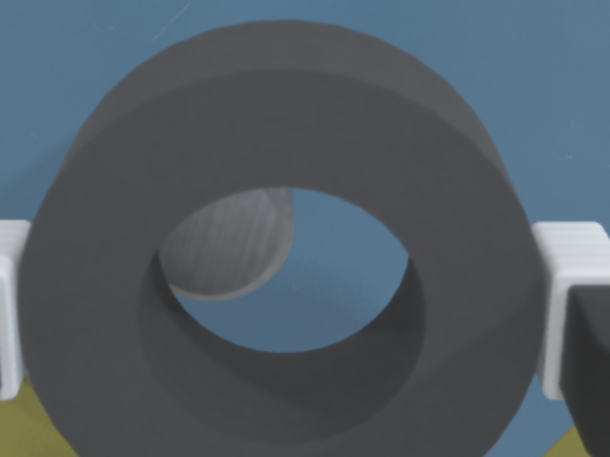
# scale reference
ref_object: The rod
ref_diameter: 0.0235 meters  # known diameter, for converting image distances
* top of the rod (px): (208, 231)
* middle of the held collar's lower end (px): (284, 241)
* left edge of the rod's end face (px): (137, 226)
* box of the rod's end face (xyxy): [138, 166, 279, 294]
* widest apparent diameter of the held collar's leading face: 460 px
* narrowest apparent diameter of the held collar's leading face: 417 px
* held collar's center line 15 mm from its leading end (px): (282, 294)
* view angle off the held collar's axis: 26 degrees
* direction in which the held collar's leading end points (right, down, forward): [-0.01, -0.31, 0.95]
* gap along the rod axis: 0.6 mm
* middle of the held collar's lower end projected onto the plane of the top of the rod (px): (284, 239)
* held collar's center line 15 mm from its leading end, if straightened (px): (283, 293)
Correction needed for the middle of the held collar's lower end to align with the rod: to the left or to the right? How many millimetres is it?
10.4 mm left
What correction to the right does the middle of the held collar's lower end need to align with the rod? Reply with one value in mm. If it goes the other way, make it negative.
-10.4
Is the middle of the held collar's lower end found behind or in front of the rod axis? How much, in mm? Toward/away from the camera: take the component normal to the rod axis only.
0.4 mm behind
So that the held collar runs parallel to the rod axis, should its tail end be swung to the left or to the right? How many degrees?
1 degree right
